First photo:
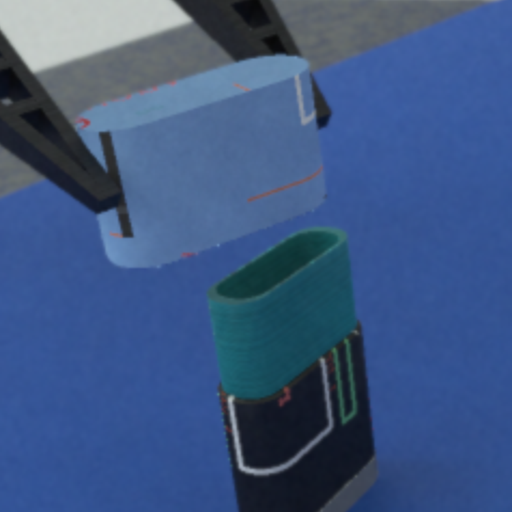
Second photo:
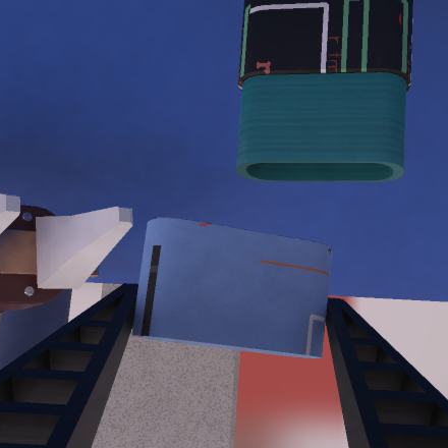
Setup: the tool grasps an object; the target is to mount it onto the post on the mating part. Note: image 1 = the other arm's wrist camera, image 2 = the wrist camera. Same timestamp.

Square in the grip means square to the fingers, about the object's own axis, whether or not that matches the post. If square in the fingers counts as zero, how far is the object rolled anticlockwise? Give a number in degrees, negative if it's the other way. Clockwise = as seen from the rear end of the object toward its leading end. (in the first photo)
-12
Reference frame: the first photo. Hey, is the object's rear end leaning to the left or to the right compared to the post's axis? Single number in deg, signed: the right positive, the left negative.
-1
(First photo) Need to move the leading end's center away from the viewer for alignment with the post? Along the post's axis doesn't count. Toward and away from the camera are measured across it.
yes
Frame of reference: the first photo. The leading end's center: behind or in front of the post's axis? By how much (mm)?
15.5 mm in front
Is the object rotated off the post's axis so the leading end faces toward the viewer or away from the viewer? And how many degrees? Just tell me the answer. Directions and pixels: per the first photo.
3 degrees away
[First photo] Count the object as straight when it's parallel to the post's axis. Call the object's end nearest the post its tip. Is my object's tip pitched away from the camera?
Yes.
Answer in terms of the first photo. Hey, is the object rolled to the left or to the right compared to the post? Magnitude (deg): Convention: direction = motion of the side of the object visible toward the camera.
25 degrees left
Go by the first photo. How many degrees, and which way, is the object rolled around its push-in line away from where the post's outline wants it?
25° clockwise.
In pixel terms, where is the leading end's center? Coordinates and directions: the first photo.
[218, 223]
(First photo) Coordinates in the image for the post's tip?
[279, 262]
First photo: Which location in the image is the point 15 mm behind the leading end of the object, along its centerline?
[206, 157]
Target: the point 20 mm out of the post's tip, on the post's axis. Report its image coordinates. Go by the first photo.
[268, 181]
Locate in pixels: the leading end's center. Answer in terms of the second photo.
[242, 237]
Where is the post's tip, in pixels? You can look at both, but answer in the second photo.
[318, 172]
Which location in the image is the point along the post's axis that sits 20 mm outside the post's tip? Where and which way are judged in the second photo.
[314, 246]
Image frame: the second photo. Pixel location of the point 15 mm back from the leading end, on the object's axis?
[235, 293]
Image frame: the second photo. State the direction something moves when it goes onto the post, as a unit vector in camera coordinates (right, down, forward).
[0.06, -0.99, 0.16]
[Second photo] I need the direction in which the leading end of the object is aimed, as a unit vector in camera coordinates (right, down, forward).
[0.11, -0.98, 0.14]
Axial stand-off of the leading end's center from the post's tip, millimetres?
17.8 mm
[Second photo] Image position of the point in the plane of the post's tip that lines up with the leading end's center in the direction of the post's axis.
[246, 173]
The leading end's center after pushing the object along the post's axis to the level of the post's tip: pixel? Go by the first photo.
[230, 299]
